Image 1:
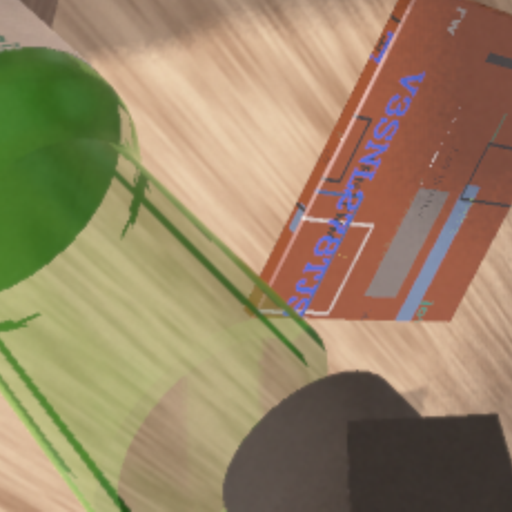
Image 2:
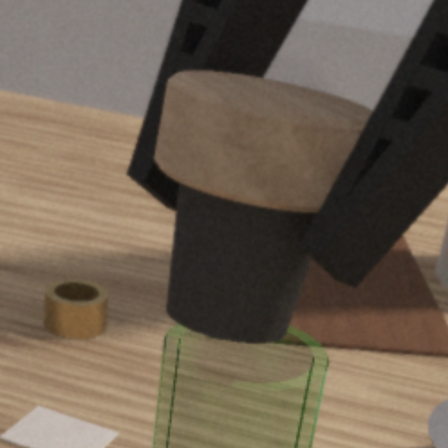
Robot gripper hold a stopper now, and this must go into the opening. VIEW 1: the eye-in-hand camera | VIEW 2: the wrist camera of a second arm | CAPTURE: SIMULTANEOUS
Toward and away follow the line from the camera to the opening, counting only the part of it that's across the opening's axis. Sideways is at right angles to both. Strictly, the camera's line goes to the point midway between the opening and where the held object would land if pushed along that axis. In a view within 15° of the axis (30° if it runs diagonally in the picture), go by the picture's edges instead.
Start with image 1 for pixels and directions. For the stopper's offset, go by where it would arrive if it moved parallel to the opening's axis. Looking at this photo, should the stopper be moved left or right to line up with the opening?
It should be moved left.

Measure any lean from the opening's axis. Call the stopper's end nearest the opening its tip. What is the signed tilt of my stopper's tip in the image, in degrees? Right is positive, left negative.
7°

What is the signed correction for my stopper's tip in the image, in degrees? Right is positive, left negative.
-7°
